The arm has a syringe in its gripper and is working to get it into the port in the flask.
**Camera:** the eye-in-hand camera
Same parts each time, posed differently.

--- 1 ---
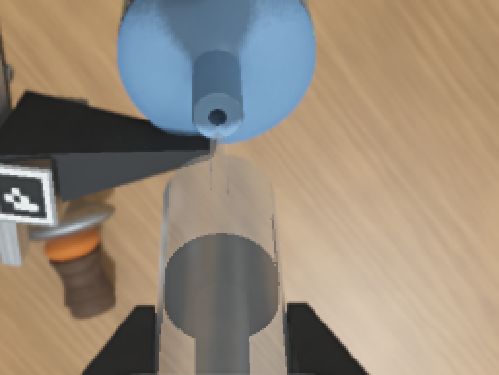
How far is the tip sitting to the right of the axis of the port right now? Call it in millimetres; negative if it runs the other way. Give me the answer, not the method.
0

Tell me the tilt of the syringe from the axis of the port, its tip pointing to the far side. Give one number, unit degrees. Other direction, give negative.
0

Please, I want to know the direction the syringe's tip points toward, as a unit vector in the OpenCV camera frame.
[-0.01, -0.67, 0.75]

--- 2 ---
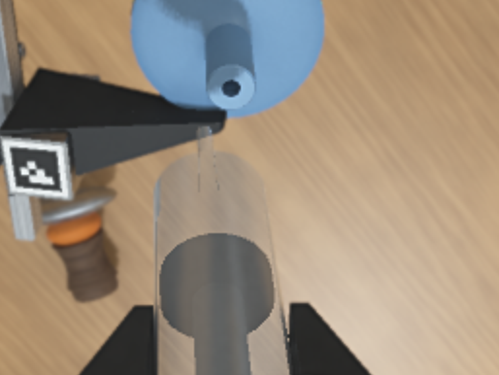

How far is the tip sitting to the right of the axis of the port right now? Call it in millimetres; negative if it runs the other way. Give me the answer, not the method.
-6

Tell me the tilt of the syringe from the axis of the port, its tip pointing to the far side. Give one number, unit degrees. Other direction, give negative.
-1

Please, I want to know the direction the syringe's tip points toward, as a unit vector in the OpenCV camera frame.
[-0.05, -0.69, 0.72]

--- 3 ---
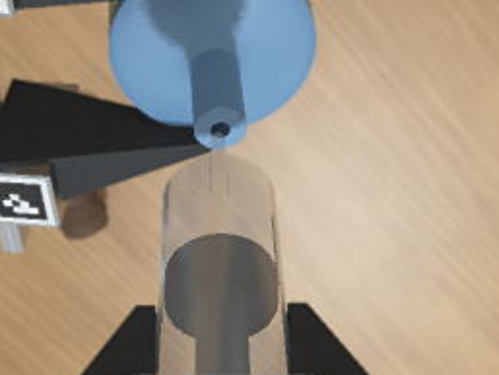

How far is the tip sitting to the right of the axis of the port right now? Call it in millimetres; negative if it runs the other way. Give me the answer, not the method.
-1

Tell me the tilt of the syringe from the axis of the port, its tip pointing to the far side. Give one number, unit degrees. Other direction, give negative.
10

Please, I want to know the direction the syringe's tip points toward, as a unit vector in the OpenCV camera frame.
[-0.01, -0.67, 0.75]

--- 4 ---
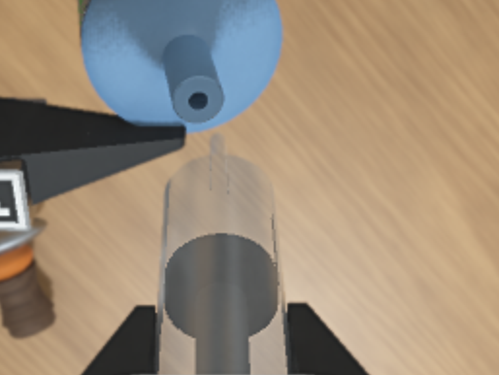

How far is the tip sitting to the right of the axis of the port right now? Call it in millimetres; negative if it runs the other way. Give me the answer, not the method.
2

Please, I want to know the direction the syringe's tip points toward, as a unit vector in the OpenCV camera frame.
[-0.01, -0.67, 0.75]
